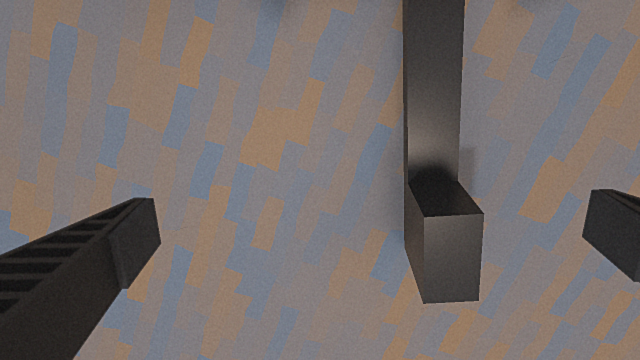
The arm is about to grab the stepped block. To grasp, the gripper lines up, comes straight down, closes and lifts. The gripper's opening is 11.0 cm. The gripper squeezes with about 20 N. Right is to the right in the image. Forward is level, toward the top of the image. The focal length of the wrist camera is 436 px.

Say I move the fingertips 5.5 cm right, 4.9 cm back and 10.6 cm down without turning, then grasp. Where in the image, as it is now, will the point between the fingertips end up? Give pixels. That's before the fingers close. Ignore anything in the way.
(452, 214)

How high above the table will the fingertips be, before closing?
6.0 cm

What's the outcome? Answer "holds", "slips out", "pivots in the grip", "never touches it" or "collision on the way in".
holds
